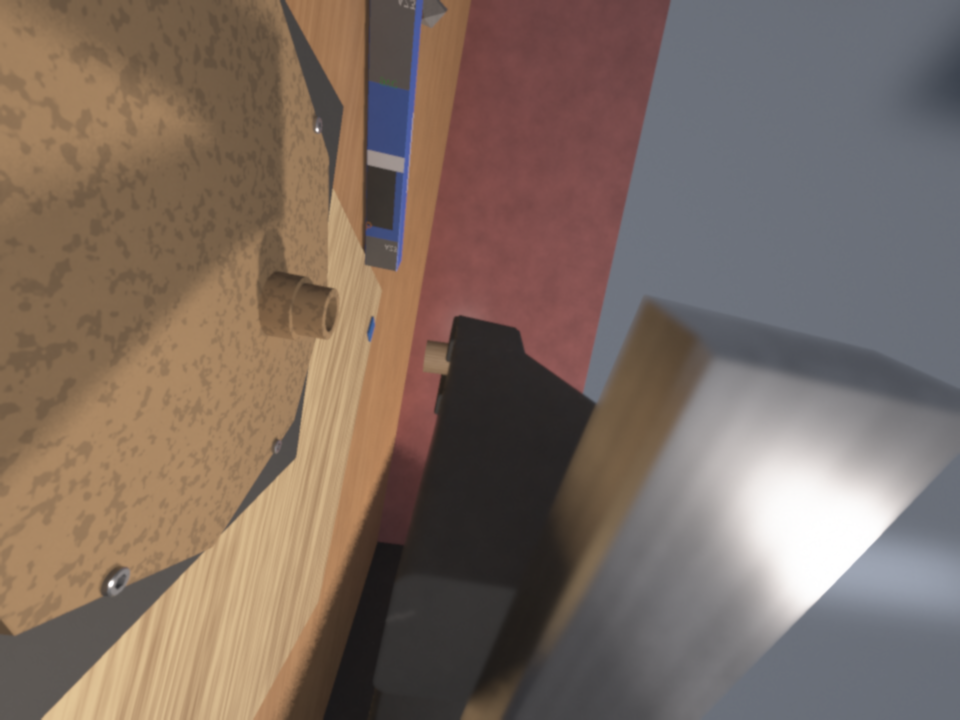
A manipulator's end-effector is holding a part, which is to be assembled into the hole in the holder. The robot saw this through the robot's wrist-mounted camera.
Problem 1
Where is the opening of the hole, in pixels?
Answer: x=331, y=314
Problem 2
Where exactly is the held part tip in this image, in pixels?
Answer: x=425, y=355
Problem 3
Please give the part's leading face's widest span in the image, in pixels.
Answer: 32
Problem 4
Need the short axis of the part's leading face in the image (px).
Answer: 1
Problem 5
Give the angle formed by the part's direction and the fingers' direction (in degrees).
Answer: 92
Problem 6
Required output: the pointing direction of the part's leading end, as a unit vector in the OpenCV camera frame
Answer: [-0.99, -0.13, -0.11]
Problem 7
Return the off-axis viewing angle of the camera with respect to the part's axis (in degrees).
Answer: 88
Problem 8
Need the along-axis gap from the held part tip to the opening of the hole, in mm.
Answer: 33
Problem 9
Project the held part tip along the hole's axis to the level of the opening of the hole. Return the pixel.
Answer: x=335, y=339
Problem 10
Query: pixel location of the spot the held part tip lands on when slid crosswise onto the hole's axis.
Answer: x=428, y=332
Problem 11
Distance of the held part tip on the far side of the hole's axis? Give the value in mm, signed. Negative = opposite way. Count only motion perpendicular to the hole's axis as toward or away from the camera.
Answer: 10
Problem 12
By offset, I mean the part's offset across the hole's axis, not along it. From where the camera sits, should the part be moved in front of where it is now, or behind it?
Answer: in front
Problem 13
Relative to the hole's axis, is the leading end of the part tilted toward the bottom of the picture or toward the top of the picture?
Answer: Down
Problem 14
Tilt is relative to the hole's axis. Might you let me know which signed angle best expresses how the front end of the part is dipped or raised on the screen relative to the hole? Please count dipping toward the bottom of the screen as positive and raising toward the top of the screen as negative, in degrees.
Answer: +3°
